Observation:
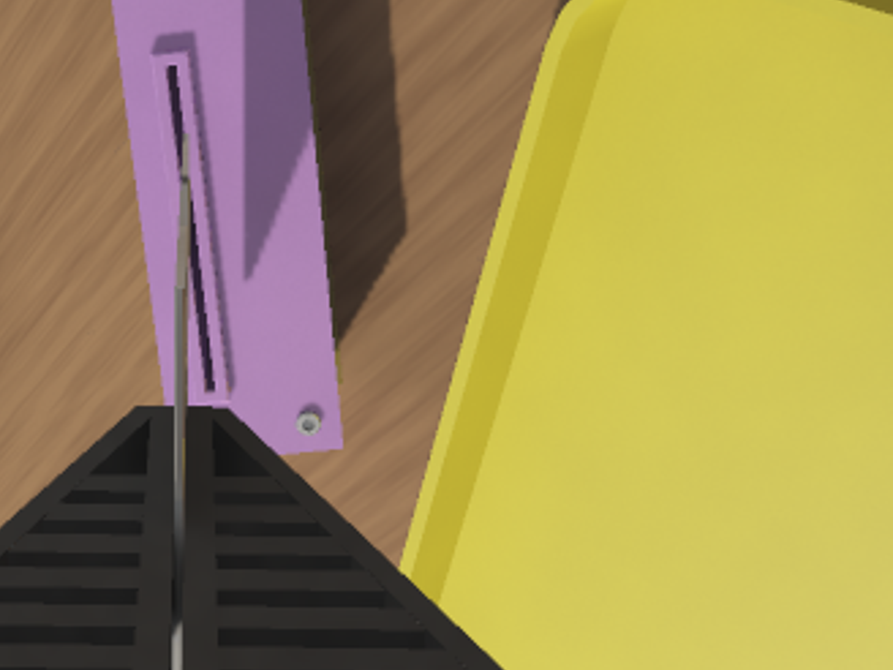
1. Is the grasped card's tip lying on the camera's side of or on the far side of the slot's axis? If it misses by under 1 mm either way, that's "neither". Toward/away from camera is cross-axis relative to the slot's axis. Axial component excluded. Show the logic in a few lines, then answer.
Tip at (185, 310), slot at (191, 234)
Gap along the axis ≈ 17.4 mm
Pushed straight in, it lands at (187, 277)
Its miss has a component of 42.8 px away from the camera
Scale that way ≈ 5.93 px/mm
Offset = 42.8 / 5.93 = 7.2 mm
Answer: far side

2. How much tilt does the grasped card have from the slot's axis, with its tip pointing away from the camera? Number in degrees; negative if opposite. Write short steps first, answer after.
Tip at (185, 310)
50 mm back along its center line: (182, 430)
If it were straight, that would be at (176, 446)
The difference has a component of 15.4 px towards the camera
At about 7.97 px/mm, that's 15.4 / 7.97 = 1.9 mm
Its tail end leans asin(1.9 / 50) = 2° that way, so its tip points away from the camera
Answer: 2

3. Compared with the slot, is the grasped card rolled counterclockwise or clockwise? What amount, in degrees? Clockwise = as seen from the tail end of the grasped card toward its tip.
clockwise, 7 degrees
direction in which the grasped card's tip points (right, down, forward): [0.02, -0.25, 0.97]
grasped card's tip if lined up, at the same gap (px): (189, 264)
